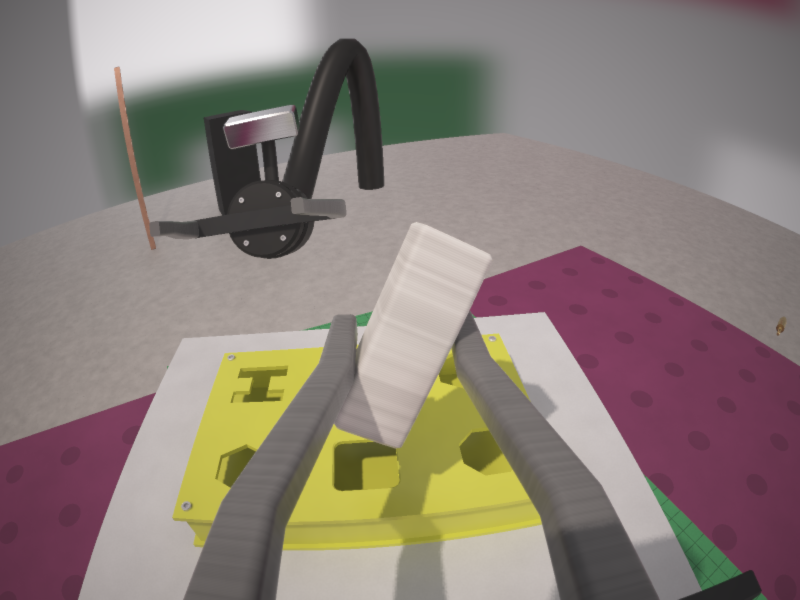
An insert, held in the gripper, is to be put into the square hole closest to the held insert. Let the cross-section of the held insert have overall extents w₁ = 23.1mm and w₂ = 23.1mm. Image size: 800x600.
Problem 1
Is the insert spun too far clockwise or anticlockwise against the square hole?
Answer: clockwise

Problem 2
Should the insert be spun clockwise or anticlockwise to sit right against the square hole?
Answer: anticlockwise

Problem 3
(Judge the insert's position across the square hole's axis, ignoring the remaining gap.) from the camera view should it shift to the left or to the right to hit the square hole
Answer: to the left

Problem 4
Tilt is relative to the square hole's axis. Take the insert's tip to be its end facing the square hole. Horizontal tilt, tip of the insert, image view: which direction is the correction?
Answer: Right

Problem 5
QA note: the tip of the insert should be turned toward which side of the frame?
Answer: Right

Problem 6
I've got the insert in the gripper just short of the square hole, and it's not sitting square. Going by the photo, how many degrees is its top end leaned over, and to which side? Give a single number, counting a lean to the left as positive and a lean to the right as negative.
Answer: -28°

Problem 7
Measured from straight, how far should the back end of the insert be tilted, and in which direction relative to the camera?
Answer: 17°, toward the camera

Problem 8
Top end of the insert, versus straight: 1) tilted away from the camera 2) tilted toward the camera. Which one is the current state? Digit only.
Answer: 1

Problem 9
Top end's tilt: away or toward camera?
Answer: away

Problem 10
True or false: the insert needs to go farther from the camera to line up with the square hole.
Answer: True

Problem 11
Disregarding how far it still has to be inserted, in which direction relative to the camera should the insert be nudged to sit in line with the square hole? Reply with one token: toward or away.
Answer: away
